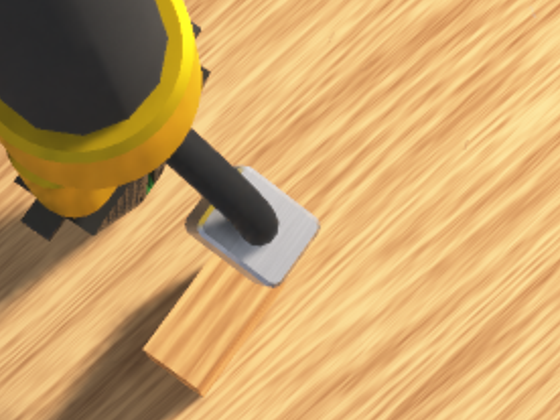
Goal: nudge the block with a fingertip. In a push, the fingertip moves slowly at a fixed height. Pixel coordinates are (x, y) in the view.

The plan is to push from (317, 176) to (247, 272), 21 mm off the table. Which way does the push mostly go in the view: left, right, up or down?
down

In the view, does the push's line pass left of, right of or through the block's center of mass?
Through it

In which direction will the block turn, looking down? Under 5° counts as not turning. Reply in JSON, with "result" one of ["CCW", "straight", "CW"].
{"result": "straight"}
